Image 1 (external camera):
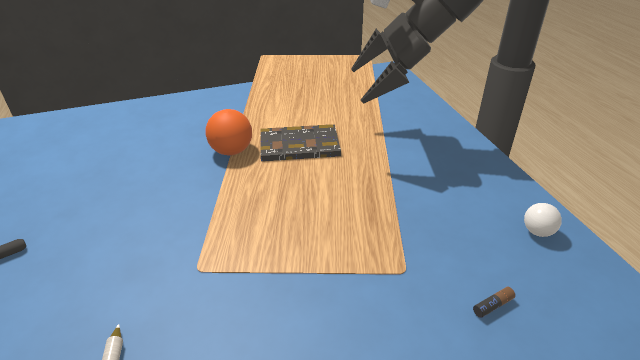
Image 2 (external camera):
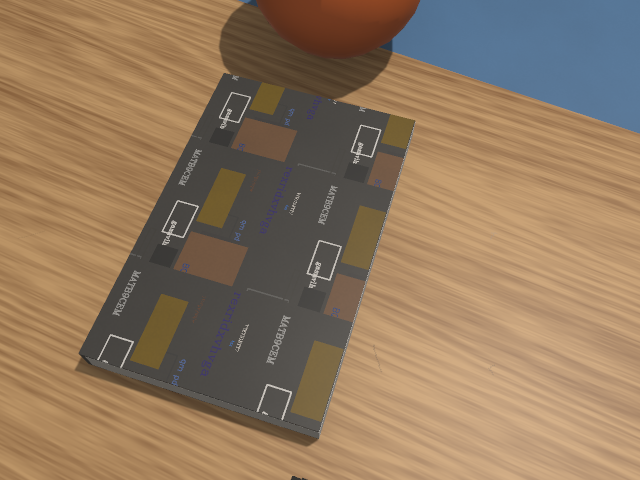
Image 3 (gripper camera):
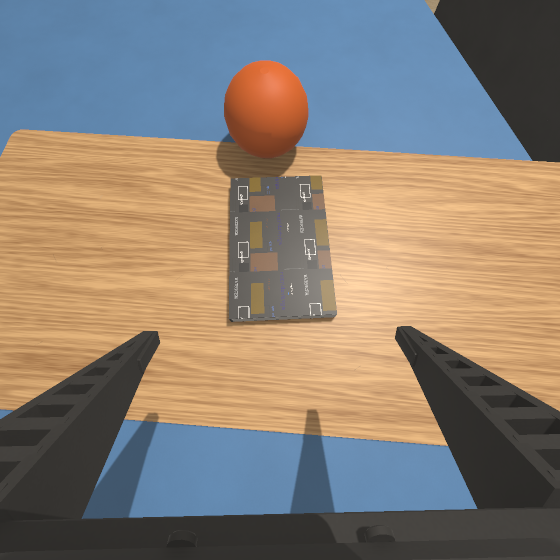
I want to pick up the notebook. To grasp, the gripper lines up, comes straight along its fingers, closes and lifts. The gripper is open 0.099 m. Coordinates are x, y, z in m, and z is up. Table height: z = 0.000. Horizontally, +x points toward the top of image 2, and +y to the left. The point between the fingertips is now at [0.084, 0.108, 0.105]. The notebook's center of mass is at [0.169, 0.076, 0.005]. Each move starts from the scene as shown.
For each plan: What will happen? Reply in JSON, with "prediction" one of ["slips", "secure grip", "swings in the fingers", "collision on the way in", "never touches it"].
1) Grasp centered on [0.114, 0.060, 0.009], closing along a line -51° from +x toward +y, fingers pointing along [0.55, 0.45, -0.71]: {"prediction": "slips"}
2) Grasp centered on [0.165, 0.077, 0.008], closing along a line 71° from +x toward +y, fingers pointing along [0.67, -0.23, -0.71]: {"prediction": "secure grip"}
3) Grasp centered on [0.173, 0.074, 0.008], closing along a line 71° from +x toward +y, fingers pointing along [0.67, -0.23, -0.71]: {"prediction": "secure grip"}
